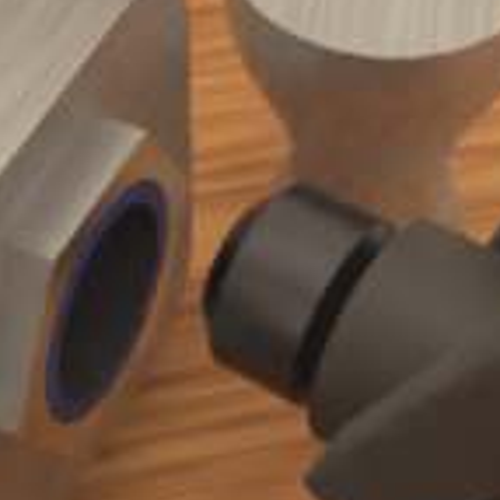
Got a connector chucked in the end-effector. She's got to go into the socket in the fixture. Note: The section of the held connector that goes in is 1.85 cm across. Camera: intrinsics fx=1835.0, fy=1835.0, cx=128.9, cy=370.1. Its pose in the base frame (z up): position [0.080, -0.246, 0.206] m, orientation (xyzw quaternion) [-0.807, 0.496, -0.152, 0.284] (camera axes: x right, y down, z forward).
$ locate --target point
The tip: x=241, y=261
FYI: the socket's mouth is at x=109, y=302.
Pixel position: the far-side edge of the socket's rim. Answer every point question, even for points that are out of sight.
x=141, y=312

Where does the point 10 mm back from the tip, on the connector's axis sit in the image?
x=334, y=309

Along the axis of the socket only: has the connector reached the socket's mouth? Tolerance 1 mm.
no

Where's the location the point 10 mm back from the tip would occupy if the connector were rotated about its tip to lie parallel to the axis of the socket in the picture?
x=342, y=298

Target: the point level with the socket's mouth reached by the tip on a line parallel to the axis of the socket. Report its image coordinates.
x=163, y=233

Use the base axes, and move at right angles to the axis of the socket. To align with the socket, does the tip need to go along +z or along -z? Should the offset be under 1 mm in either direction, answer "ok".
+z

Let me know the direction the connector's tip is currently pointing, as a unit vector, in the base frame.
[0.14, 0.99, 0.01]

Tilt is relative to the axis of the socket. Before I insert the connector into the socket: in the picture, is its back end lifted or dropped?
Dropped

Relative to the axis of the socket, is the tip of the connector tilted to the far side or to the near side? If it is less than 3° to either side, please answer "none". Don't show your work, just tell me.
far side

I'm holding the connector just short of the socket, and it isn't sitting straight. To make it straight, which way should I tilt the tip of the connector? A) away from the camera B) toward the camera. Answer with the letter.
B

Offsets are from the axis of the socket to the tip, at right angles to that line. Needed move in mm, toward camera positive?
7.4 mm

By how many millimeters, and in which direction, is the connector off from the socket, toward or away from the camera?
7.4 mm away from the camera

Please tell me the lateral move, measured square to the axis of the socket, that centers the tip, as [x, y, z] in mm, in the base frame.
[-10.5, 0.0, 1.4]
